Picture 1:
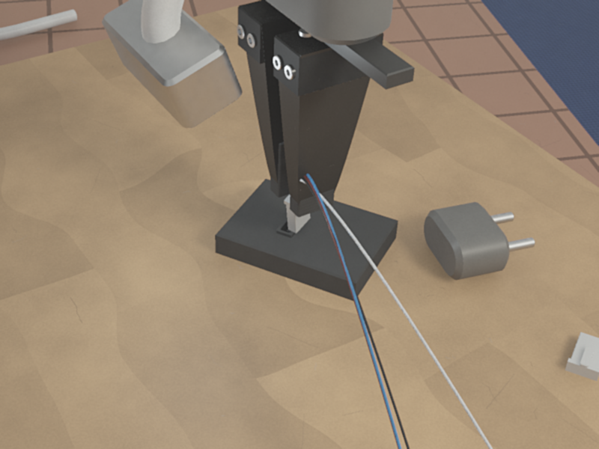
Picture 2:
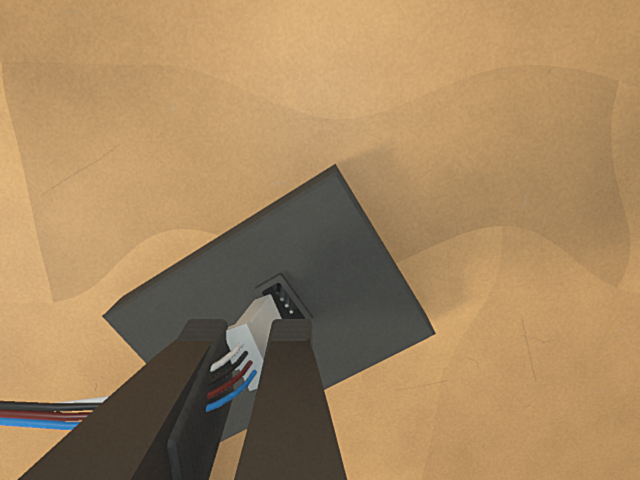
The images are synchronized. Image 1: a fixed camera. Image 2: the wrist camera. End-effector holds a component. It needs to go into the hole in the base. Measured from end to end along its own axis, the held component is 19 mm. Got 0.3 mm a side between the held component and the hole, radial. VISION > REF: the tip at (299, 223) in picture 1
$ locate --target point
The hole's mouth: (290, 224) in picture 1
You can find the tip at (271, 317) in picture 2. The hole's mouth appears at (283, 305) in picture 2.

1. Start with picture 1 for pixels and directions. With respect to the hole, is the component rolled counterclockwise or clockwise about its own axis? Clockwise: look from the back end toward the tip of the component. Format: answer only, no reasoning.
Clockwise

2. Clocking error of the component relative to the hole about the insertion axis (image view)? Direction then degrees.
CW 9 deg

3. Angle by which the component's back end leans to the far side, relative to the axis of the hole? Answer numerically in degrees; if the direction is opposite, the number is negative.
-10

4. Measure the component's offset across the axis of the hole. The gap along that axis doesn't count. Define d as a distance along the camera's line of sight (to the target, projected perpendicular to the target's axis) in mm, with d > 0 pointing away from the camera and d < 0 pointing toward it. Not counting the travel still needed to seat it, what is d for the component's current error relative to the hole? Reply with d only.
-1

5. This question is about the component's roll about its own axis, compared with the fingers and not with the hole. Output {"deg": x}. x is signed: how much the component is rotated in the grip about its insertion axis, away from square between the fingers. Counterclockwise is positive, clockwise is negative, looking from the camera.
{"deg": 22}

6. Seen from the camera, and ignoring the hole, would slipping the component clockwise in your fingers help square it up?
Yes

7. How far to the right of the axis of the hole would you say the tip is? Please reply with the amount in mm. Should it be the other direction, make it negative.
4
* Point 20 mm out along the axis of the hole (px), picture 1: (292, 187)
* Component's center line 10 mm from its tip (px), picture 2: (260, 336)
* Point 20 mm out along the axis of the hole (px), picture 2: (274, 359)
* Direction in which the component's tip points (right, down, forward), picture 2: [0.10, -0.18, 0.98]
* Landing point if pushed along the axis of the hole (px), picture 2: (272, 315)
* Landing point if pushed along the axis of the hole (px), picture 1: (299, 225)
